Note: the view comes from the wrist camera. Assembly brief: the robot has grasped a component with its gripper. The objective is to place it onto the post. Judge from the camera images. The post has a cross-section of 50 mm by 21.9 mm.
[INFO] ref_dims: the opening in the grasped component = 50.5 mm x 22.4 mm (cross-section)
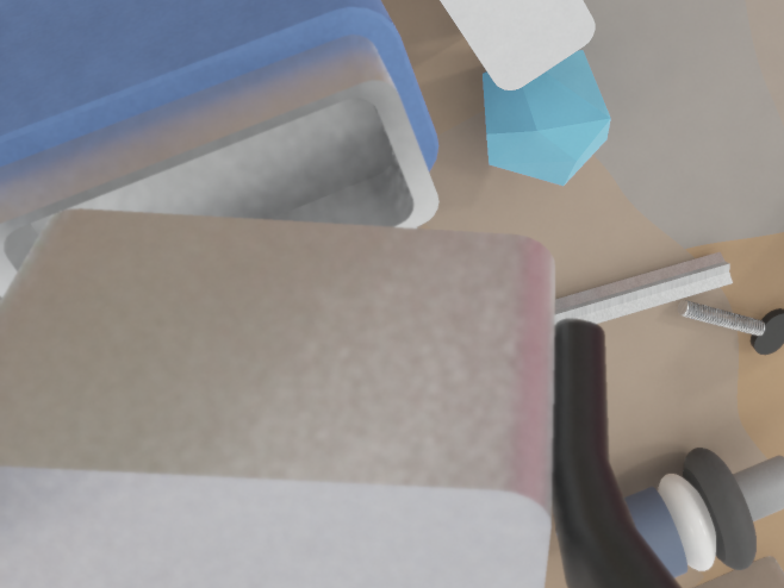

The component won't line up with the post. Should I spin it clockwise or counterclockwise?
Spin it 17° counterclockwise.
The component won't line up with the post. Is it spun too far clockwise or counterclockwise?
It's spun 17° too far clockwise.
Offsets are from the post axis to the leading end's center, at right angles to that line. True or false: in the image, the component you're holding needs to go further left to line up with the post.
True
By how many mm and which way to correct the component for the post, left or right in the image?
7.4 mm left
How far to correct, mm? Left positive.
7.4 mm
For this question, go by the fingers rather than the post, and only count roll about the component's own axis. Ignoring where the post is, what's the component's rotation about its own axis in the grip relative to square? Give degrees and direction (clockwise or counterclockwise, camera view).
4° clockwise
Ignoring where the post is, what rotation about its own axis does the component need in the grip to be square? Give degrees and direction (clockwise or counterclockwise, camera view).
4° counterclockwise
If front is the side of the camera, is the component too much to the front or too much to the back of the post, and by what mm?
Too much to the back, 1.4 mm.
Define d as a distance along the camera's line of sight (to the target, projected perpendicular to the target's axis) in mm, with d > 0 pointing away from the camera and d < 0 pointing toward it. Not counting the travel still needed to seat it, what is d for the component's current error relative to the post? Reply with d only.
1.4
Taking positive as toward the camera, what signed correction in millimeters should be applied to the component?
+1.4 mm
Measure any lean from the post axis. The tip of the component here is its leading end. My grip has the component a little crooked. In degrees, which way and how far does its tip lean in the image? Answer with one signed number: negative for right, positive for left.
-20°
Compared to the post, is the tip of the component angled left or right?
Right.
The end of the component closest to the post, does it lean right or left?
It leans right.
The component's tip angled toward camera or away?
toward
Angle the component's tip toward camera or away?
away
